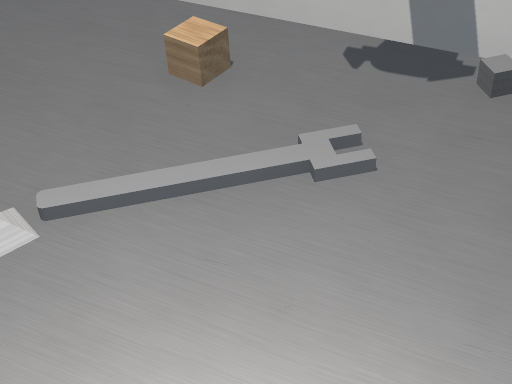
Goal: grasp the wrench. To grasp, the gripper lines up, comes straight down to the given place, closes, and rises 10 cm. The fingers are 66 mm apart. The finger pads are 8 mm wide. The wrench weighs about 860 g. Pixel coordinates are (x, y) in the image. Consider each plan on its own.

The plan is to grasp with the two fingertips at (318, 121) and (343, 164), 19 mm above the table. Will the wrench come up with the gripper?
No.

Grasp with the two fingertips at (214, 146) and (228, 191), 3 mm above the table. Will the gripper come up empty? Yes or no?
No

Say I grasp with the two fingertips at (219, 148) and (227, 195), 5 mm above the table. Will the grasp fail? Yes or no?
No
